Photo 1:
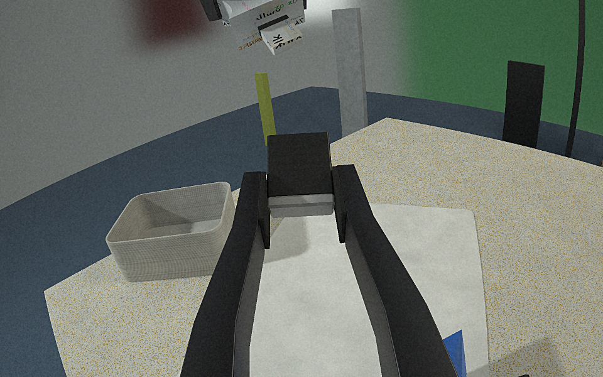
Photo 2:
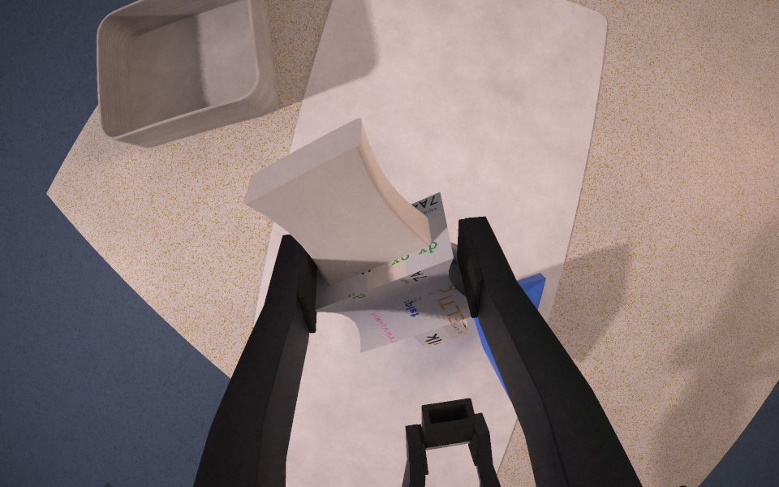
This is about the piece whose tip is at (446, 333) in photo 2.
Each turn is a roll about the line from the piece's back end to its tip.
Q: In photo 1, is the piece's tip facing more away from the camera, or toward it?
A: toward
